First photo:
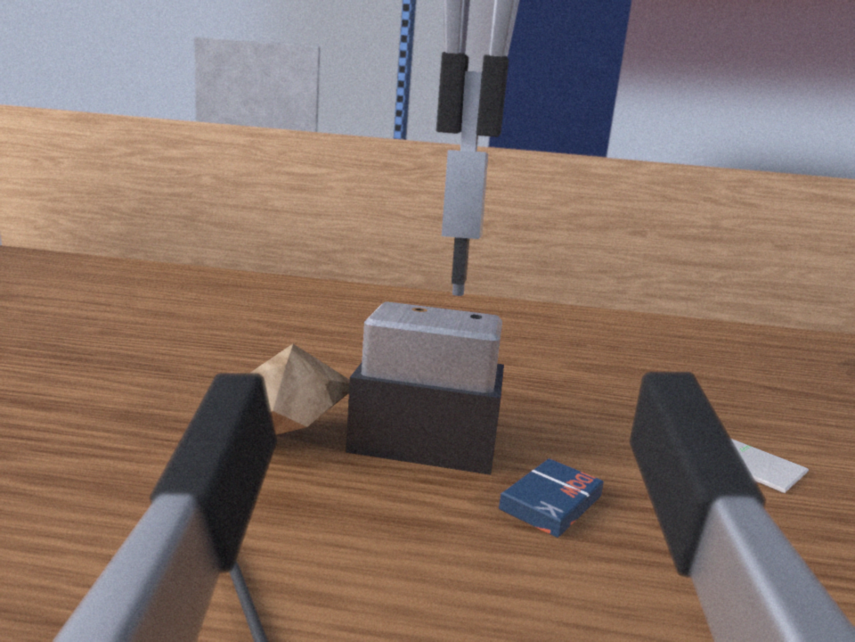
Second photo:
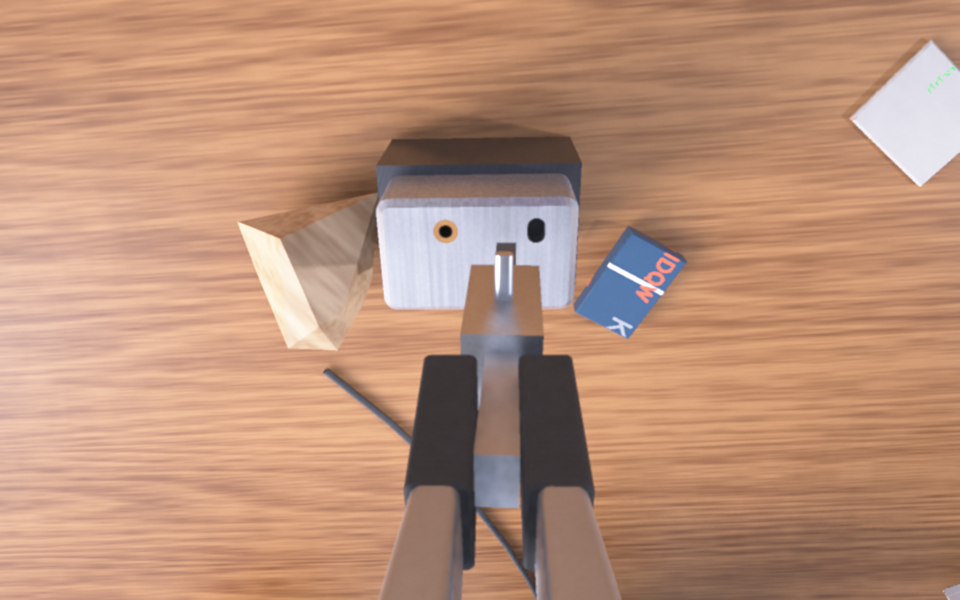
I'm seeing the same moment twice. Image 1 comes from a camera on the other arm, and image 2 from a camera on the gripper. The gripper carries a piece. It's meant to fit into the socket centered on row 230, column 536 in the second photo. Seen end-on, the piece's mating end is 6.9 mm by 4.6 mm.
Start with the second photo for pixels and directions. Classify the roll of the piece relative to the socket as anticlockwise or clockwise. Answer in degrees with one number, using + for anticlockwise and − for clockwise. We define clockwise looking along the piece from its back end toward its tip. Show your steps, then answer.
Across its tip, its midline runs from (497, 259) to (515, 260)
Matched to the socket, that would run from (497, 259) to (515, 259)
So it's rolled about 1° clockwise
So: -1

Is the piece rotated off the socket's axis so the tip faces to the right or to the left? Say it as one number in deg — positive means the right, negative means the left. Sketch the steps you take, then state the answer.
Tip at (506, 259)
50 mm back along its center line: (502, 354)
If it were straight, that would be at (510, 365)
The difference has a component of 6.8 px to the left
At about 5.29 px/mm, that's 6.8 / 5.29 = 1.3 mm
Its back end leans asin(1.3 / 50) = 1° that way, so its tip points to the right
So: 1

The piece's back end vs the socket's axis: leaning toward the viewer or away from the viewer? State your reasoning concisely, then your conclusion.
If it were straight, the piece would be seen about 24° from end-on
It's seen about 21° from end-on
Its back end leans 24 - 21 = 3° toward the viewer, so its tip points away from the viewer
So: toward

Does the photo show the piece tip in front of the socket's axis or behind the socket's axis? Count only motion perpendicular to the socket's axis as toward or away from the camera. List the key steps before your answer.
The second photo: tip at (506, 259), socket at (536, 230)
The first photo: tip at (458, 294), socket at (476, 316)
Let g be the gap along the axis, d the offset away from the second photo's camera, and s the offset to the right in the second photo
s ≈ -8.6 mm
In the second photo it looks 6.2 mm out along the axis: 0.36 g + 0.93 d + 0.06 s = 6.2
In the first photo it looks 8.4 mm out along the axis: 0.97 g - 0.26 d + 0.01 s = 8.4
Solving: g = 9.7 mm, d = 3.5 mm
So: behind

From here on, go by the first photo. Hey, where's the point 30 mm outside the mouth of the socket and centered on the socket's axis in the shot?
(483, 246)

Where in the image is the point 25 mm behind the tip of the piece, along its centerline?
(462, 233)

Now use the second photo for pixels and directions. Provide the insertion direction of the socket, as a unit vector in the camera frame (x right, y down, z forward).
[0.03, -0.45, 0.89]

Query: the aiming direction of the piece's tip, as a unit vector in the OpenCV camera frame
[0.06, -0.41, 0.91]

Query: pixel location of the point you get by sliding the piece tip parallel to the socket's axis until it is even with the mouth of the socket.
(505, 245)

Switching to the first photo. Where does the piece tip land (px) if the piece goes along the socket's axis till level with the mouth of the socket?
(455, 316)
